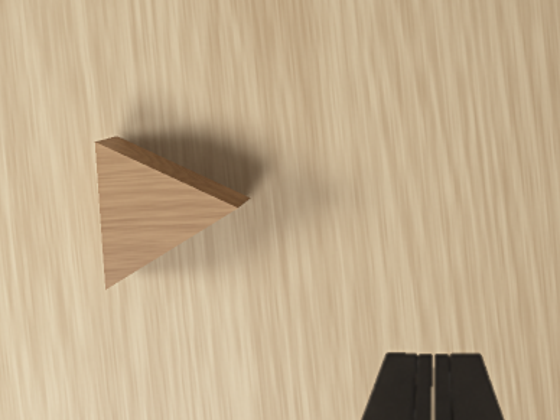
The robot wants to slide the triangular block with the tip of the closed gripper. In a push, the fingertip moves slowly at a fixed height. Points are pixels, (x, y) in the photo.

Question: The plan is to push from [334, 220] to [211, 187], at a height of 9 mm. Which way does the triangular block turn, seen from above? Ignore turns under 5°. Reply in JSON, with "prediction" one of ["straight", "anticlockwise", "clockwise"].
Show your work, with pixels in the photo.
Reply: In the photo, it goes mostly left.
The center of mass is at [155, 208].
The push's line passes above the center of mass.
Pushing left, above the center of mass, turns it counterclockwise.
Answer: {"prediction": "anticlockwise"}
